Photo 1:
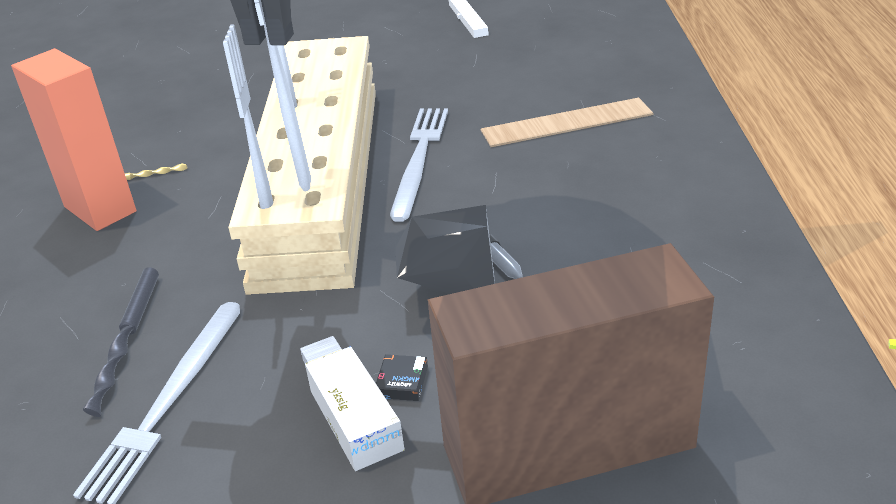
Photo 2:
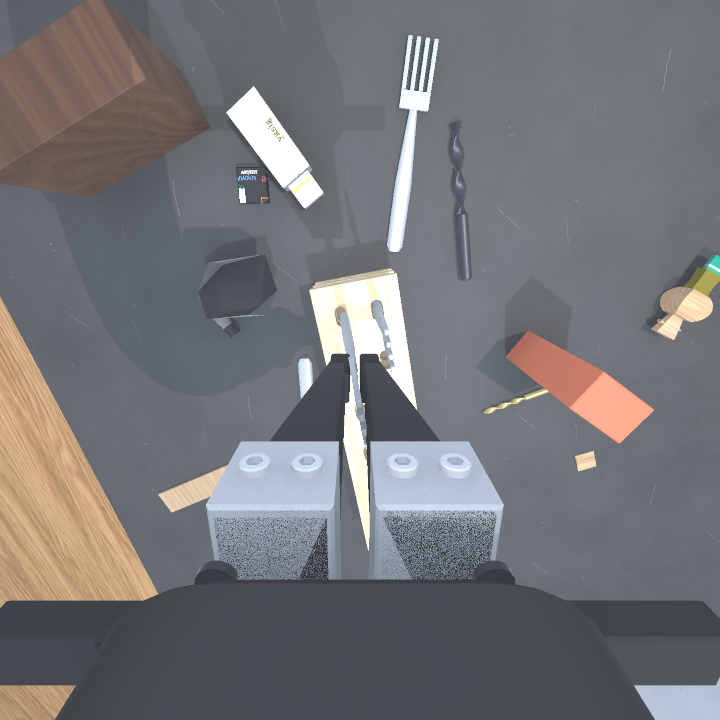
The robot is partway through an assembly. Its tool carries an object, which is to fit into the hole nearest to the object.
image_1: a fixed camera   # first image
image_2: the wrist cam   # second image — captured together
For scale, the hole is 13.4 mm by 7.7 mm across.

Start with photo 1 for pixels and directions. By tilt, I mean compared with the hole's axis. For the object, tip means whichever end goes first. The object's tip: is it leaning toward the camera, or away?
toward
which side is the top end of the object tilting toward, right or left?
left
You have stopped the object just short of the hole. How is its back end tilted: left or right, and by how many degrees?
Left, 2.5°
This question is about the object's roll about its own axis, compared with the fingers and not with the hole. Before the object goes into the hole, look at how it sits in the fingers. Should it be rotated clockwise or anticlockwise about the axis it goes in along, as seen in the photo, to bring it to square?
It should be rotated clockwise.
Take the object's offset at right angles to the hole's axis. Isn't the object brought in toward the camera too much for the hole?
No
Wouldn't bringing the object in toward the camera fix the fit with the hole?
Yes
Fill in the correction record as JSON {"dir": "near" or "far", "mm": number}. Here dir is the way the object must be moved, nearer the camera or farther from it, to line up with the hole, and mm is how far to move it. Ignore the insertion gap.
{"dir": "near", "mm": 1.1}
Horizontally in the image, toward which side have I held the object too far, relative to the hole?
The left.
